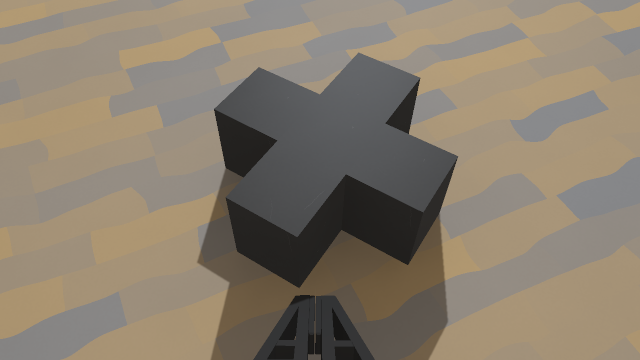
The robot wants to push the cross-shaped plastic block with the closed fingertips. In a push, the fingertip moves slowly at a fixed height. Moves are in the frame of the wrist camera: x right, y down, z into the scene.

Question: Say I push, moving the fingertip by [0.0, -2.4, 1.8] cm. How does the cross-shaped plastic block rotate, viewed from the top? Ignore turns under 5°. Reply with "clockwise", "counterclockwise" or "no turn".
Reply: clockwise

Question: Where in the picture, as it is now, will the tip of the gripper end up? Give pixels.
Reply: [316, 211]

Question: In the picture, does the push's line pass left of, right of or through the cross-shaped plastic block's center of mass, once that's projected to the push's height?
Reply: Left of it
